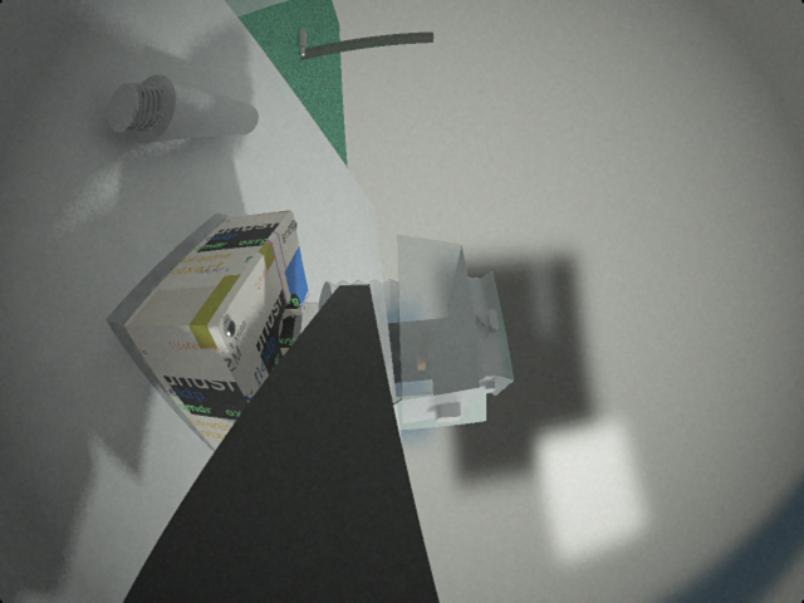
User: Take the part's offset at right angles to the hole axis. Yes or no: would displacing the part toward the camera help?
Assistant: No
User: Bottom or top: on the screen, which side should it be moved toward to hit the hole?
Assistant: top
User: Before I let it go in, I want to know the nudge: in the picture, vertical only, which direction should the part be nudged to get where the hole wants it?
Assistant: Up
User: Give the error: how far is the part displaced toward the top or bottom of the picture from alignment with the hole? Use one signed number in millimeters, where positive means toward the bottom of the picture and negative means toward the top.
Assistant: +5.8 mm
